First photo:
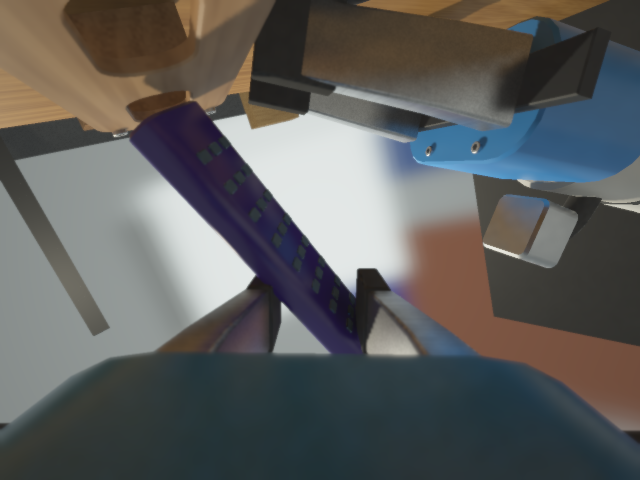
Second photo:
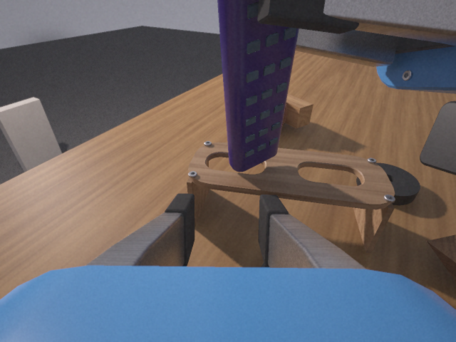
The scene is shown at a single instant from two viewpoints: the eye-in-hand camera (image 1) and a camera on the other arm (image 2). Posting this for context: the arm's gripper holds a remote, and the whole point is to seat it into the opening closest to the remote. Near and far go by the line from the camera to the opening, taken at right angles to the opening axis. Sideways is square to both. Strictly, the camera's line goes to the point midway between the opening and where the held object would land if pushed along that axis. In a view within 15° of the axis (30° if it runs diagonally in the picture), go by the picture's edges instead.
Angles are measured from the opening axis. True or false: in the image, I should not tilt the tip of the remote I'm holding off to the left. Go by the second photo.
False
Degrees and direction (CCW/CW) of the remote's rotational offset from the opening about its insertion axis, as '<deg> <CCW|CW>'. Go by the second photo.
40 CCW
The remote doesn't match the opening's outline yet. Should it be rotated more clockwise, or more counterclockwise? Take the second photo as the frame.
It should be rotated more clockwise.
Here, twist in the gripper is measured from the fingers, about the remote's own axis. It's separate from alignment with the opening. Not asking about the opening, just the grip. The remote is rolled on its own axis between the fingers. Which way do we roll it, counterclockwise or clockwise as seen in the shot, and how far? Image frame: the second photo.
Clockwise, 11°
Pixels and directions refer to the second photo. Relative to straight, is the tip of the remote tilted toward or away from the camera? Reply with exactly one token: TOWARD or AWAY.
AWAY
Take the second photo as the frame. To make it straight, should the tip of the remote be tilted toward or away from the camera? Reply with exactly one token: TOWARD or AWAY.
TOWARD
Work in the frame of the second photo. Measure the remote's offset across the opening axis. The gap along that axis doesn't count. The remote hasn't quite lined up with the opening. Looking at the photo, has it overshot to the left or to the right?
It has overshot to the right.
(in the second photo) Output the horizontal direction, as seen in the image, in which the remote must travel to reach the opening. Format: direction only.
left
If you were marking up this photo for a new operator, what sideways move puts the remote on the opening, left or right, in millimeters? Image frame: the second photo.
Left, 10.6 mm
